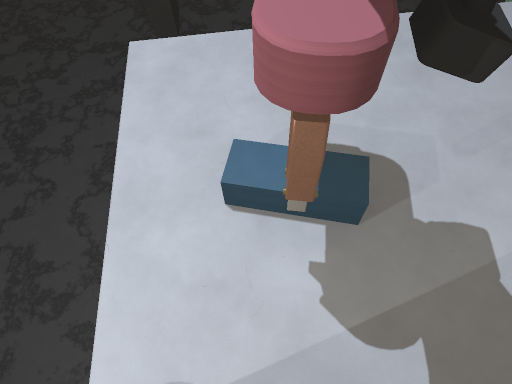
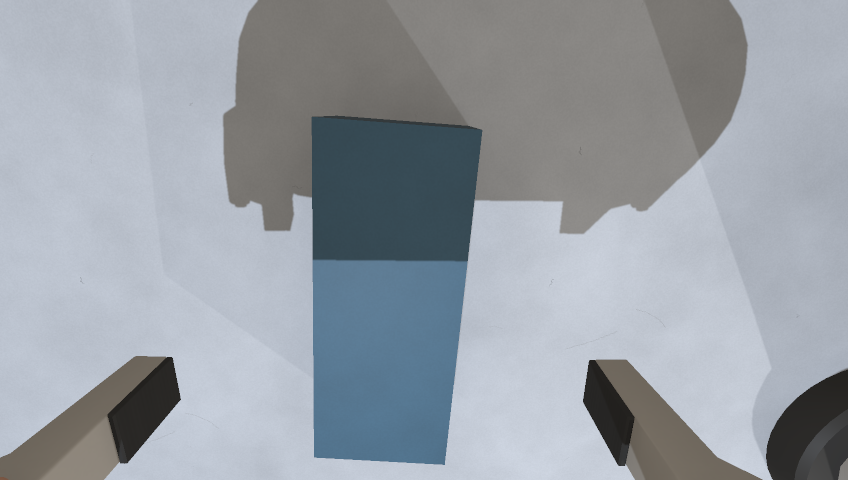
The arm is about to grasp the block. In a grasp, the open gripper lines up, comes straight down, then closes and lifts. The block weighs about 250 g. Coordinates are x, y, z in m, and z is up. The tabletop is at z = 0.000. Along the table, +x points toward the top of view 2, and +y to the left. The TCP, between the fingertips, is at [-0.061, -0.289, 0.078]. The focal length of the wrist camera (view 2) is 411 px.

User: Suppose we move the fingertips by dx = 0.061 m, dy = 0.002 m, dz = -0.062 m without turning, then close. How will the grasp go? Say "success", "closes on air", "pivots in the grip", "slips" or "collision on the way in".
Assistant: success
